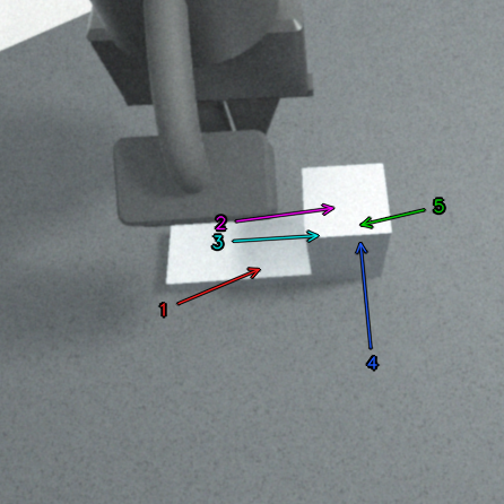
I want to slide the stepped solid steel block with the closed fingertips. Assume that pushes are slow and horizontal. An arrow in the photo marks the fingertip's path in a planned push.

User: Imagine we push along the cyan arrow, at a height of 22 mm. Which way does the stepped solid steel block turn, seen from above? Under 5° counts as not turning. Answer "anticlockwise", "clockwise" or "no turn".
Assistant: no turn
